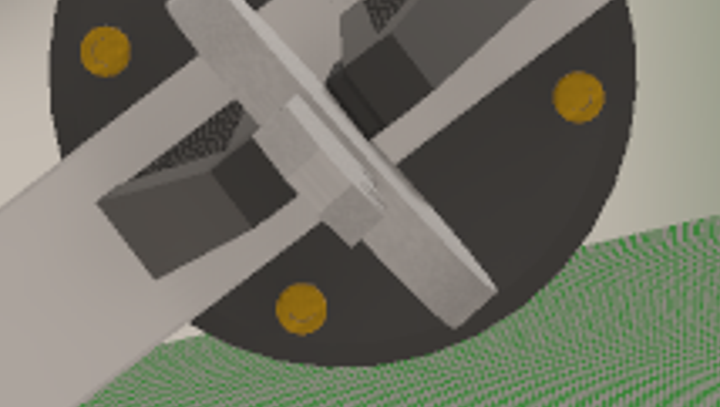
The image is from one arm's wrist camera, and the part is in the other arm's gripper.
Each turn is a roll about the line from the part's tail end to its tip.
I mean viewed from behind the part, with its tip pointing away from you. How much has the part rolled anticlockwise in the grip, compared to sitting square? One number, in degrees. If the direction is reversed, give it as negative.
-4
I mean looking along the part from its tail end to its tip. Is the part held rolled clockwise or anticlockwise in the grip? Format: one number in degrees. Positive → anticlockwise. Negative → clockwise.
-4
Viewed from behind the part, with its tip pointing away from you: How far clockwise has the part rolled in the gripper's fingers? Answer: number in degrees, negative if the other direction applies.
4
